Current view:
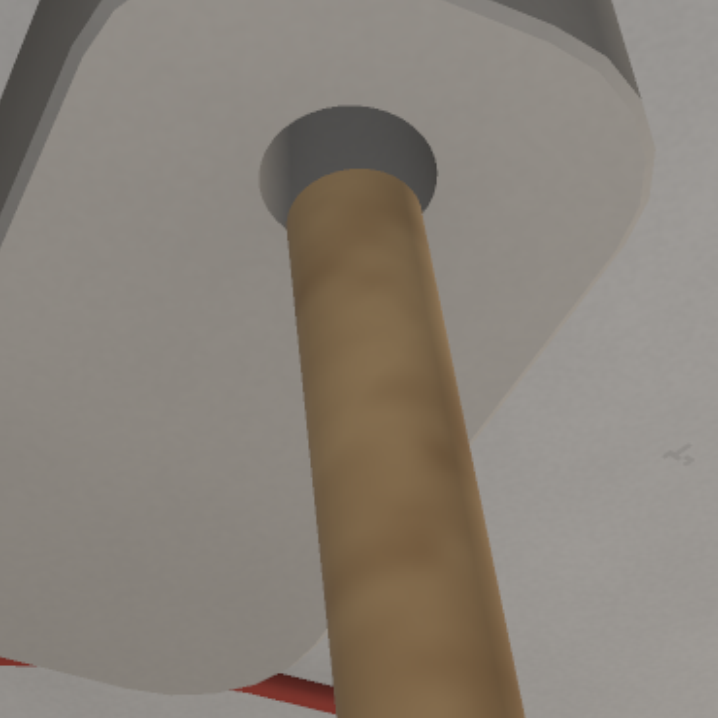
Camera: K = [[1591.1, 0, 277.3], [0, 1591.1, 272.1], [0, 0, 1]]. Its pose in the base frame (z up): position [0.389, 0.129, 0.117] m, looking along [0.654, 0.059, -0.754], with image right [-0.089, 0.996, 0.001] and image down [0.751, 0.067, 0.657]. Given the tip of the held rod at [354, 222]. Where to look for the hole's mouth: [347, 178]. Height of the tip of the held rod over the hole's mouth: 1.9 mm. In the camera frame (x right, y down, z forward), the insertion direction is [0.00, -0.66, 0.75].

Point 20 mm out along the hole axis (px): [362, 441]
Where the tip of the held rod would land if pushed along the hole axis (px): [353, 201]
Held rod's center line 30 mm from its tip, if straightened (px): [380, 678]
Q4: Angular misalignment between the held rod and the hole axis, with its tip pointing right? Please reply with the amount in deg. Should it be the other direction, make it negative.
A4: -3
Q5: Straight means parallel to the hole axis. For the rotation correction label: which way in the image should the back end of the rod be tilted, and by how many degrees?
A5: Left, 3°
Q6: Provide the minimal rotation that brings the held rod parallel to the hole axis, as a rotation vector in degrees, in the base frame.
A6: [3, 0, 0]
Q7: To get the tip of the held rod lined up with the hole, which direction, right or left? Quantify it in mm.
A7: Left, 0.2 mm
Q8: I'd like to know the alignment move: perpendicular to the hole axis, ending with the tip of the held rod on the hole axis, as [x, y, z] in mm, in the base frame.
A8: [-1.6, -0.5, 0.0]
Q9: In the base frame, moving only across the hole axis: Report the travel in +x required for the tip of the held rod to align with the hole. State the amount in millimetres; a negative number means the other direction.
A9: -1.6
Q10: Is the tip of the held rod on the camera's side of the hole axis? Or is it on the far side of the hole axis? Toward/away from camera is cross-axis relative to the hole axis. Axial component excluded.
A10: Far side
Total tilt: 3 degrees
